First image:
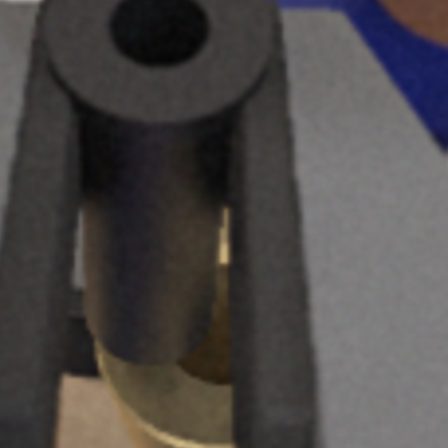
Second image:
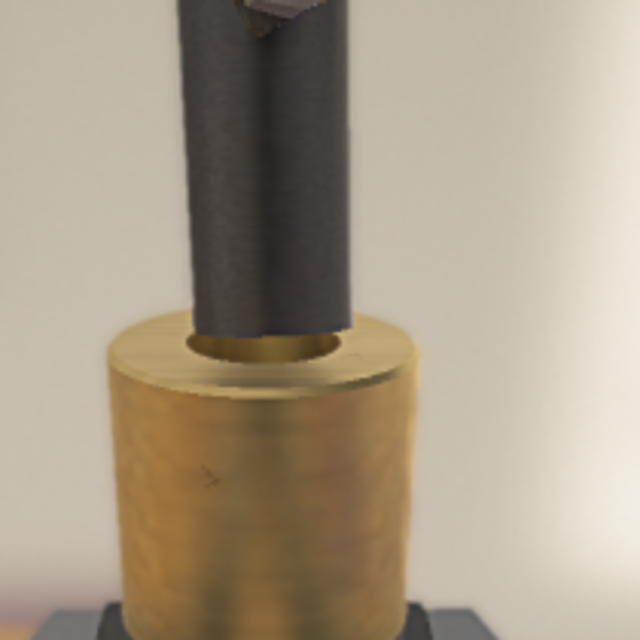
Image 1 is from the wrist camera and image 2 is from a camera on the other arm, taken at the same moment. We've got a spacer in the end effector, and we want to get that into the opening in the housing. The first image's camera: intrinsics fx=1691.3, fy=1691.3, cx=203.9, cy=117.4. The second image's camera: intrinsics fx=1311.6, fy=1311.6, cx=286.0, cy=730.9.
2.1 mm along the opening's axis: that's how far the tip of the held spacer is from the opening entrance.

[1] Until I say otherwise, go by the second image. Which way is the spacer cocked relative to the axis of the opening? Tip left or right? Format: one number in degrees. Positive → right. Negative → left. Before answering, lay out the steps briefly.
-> Tip at (273, 329)
10 mm back along its center line: (266, 131)
If it were straight, that would be at (273, 132)
The difference has a component of 6.4 px left
At about 19.23 px/mm, that's 6.4 / 19.23 = 0.3 mm
Its tail end leans asin(0.3 / 10) = 2° that way, so its tip points right
Answer: 2
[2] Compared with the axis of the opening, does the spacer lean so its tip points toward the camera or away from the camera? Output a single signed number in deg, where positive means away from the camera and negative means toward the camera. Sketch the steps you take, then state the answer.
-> If it were straight, the spacer would be seen about 75° from end-on
It's seen about 85° from end-on
Its tail end leans 85 - 75 = 10° away from the camera, so its tip points toward the camera
Answer: -10
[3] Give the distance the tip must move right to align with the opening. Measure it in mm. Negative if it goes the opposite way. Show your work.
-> Tip at (273, 329), opening at (263, 341)
Gap along the axis ≈ 2.1 mm
Pushed straight in, it lands at (273, 367)
Its miss has a component of 9.3 px right
Scale that way ≈ 17.24 px/mm
Offset = 9.3 / 17.24 = 0.5 mm
Answer: -0.5
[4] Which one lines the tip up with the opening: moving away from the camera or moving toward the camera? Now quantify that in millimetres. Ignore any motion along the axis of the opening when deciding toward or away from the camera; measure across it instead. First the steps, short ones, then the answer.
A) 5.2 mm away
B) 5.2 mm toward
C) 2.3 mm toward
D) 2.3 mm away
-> The second image: tip at (273, 329), opening at (263, 341)
The first image: tip at (149, 306), opening at (228, 322)
Let g be the gap along the axis, d the offset away from the second image's camera, and s the offset to the right in the second image
s ≈ 0.5 mm
In the second image it looks 0.6 mm out along the axis: 0.96 g + 0.27 d = 0.6
In the first image it looks -4.9 mm across the axis (right is positive): 0.91 d - 0.41 s = -4.9
Solving: g = 2.1 mm, d = -5.2 mm
Answer: A
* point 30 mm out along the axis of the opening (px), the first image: (162, 76)
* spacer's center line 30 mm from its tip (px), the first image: (158, 51)
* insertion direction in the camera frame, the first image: [0.13, 0.55, 0.83]
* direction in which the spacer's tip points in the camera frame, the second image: [0.03, 0.92, 0.38]
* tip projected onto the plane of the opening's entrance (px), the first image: (154, 320)
